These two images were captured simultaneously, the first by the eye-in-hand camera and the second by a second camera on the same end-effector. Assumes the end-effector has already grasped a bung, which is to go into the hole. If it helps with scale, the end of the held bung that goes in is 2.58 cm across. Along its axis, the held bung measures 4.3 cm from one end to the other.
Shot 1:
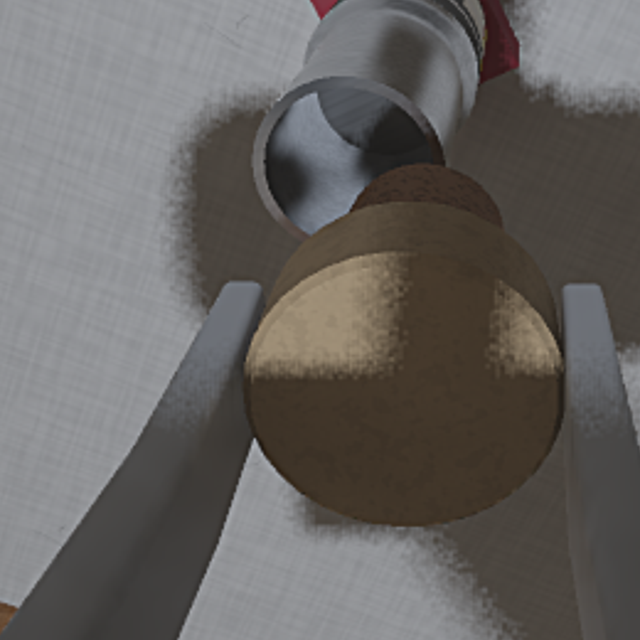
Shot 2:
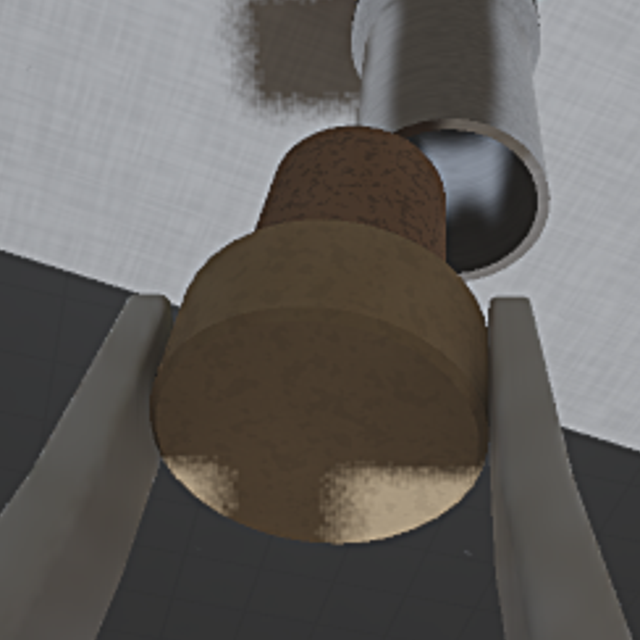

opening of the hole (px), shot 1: [349, 169]
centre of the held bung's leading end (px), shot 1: [425, 238]
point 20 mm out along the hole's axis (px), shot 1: [325, 221]
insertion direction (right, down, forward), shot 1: [0.01, -0.36, 0.93]
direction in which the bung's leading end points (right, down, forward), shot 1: [-0.03, -0.36, 0.93]
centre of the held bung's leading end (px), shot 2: [359, 199]
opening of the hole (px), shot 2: [448, 205]
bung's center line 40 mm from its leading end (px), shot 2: [321, 419]
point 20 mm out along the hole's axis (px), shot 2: [450, 294]
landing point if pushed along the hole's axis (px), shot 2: [362, 162]
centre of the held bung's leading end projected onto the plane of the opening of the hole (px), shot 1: [430, 214]

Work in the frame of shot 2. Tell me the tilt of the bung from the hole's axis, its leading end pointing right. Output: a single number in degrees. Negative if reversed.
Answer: 2

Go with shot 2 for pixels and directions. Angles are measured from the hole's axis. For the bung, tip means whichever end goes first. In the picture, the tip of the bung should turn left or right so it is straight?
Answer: left

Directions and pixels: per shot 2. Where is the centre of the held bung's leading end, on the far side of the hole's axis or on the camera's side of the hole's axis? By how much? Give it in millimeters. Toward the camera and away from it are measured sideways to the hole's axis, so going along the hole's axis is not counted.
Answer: camera's side, 7.0 mm

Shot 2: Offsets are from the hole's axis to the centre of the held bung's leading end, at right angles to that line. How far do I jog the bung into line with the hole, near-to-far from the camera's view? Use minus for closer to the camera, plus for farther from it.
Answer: +7.0 mm

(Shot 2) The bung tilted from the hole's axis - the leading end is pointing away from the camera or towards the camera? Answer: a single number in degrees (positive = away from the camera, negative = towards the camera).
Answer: 0

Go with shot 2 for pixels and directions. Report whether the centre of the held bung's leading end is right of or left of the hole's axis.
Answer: left

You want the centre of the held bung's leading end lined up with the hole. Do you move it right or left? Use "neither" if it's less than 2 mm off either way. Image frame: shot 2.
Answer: right

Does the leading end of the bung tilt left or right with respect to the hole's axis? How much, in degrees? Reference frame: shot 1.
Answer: left, 2°

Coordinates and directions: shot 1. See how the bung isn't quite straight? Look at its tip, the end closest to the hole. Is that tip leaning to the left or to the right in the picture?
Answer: Left

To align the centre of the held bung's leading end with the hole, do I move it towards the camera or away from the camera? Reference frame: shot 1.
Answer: towards

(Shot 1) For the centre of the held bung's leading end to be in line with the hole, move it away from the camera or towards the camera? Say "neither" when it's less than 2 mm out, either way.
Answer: towards
